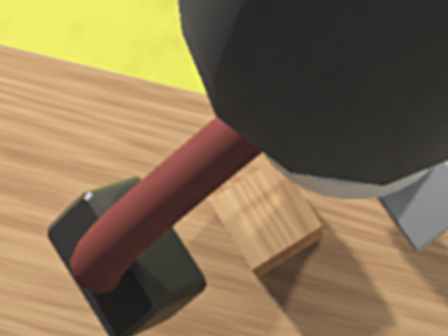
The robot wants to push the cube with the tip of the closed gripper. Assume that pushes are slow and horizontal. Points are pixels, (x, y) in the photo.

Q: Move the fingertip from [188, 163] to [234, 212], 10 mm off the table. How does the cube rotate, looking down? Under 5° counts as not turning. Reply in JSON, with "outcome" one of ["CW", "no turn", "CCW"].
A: {"outcome": "CCW"}
